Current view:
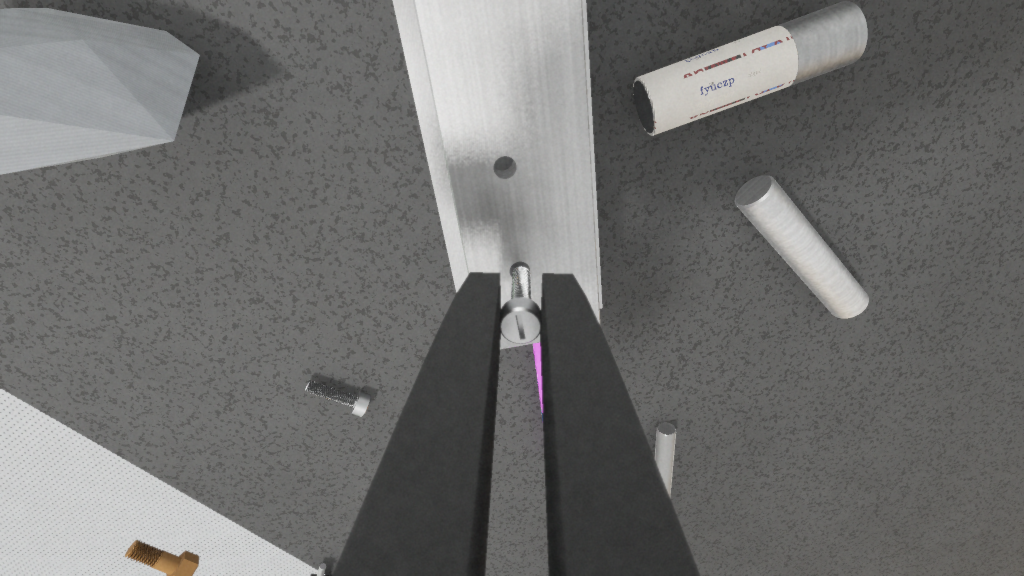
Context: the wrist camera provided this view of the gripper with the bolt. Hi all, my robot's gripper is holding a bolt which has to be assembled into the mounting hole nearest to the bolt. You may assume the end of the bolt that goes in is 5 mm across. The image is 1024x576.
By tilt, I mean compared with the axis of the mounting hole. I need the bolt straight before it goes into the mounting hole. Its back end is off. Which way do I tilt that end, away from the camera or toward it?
Away from the camera.

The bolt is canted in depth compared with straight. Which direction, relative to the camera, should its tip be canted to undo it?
Toward the camera

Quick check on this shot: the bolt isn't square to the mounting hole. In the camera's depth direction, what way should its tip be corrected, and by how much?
Toward the camera, 2°

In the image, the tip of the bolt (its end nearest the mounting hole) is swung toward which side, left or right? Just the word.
right

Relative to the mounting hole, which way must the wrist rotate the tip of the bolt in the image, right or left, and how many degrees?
Left, 7 degrees

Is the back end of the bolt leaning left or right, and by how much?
Left, 7°

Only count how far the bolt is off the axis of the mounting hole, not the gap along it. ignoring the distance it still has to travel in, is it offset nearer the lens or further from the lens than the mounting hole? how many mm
nearer the lens, 1.1 mm

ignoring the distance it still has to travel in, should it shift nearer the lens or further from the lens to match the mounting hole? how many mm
further from the lens, 1.1 mm
